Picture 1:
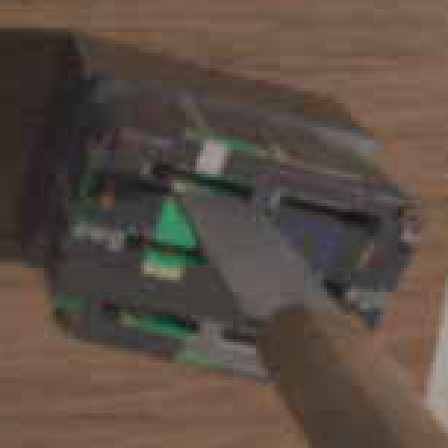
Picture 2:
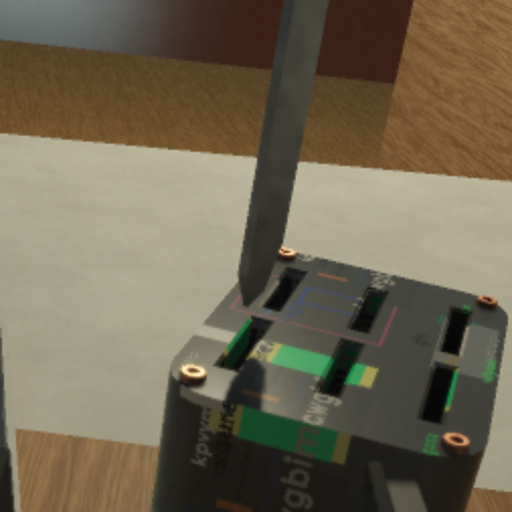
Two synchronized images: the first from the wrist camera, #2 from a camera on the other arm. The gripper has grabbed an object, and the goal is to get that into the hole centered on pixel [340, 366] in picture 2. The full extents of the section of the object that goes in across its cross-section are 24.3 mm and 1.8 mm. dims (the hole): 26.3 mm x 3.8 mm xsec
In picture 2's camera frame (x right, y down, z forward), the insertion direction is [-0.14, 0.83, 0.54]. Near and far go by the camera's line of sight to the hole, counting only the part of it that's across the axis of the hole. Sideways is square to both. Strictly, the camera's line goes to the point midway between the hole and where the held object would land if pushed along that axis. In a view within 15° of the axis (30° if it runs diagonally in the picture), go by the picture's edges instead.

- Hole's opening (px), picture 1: (174,252)
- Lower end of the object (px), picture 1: (212,195)
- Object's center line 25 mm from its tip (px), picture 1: (240,236)
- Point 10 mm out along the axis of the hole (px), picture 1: (182,269)
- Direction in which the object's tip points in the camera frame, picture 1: [-0.04, -0.46, 0.89]
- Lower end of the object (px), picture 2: (254,298)
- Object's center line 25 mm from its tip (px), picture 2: (277,167)
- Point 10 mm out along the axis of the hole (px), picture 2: (351,318)
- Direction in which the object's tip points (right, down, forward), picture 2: [-0.14, 0.84, 0.52]
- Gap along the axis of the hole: 9.0 mm
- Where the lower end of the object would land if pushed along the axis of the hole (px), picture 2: (246,340)
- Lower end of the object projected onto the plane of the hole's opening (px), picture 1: (204,183)
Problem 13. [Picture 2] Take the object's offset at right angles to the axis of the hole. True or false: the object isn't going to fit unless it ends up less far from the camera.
True
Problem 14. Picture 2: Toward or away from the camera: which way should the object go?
Toward the camera
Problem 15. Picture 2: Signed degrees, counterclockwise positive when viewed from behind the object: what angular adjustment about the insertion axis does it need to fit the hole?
+3
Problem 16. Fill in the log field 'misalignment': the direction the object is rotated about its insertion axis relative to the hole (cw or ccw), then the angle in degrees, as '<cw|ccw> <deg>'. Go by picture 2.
cw 3
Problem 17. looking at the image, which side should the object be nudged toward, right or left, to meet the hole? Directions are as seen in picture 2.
right
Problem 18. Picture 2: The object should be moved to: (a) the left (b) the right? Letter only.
b
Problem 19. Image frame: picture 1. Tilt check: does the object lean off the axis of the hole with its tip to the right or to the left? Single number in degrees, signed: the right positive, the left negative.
-1
